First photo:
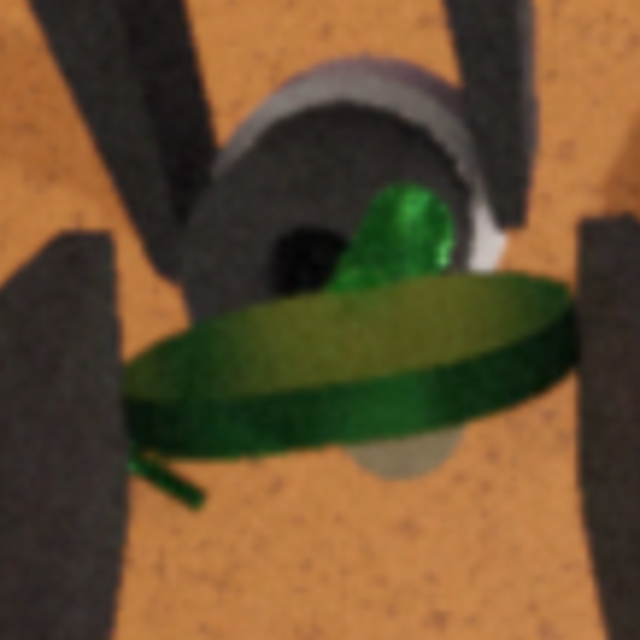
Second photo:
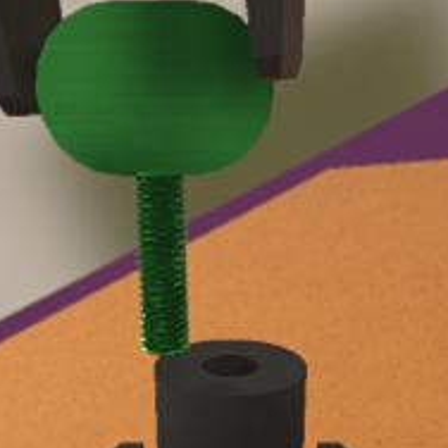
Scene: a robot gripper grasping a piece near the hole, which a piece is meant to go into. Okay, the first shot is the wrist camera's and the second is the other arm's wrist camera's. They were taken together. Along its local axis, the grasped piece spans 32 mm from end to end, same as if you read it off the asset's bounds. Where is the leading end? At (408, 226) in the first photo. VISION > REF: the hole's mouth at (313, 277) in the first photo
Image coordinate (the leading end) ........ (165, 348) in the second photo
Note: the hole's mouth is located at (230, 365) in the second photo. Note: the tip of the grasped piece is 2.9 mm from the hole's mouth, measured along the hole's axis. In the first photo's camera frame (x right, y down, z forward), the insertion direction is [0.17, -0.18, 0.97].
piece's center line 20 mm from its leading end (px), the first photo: (361, 333)
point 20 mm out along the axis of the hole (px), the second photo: (230, 170)
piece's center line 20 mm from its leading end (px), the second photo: (158, 142)
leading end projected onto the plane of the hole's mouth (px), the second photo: (166, 375)
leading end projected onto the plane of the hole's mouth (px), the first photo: (415, 215)

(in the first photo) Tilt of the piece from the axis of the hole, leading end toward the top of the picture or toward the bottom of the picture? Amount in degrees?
2° up

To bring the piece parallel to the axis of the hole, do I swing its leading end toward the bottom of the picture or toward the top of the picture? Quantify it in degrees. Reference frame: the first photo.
2° down

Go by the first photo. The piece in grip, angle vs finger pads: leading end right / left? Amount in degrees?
8° right

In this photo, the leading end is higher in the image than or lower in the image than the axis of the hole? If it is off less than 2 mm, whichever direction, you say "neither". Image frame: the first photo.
higher

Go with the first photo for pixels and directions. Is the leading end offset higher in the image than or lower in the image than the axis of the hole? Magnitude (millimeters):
4 mm higher

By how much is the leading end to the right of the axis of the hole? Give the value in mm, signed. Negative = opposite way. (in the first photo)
+6

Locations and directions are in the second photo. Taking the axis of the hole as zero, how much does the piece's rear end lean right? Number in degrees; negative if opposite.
0

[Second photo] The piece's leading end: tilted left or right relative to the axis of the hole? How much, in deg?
0°
